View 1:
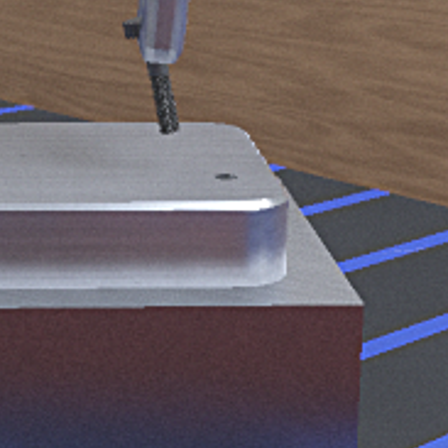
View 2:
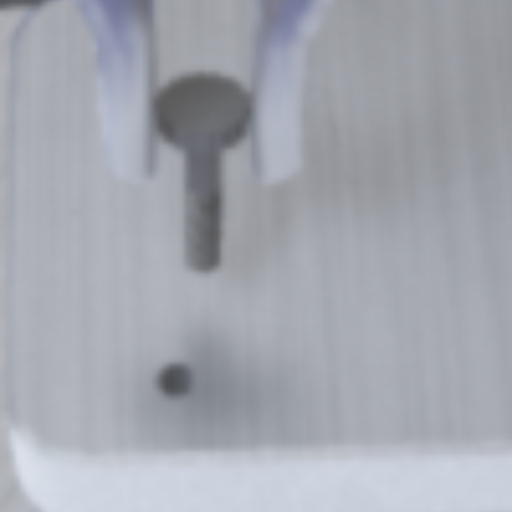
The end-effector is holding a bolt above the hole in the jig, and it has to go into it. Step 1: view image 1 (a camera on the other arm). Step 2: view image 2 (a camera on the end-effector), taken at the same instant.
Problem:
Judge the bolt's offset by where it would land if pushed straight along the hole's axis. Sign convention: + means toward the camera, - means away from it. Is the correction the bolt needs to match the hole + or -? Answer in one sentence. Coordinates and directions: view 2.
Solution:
The correction is +.

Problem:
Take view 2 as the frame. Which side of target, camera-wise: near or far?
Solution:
Far.

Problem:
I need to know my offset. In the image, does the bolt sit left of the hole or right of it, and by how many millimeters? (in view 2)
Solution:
Right of it, 3 mm

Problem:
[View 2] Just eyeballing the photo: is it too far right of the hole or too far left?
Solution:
It's too far right.

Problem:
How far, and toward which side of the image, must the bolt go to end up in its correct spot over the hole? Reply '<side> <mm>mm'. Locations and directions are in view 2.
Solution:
left 3mm

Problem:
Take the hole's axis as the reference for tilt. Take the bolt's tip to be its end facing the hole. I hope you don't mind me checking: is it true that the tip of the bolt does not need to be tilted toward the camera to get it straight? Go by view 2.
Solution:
Yes

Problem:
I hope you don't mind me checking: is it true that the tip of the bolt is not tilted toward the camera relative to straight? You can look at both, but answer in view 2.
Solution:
No

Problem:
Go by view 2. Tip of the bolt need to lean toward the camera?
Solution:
No
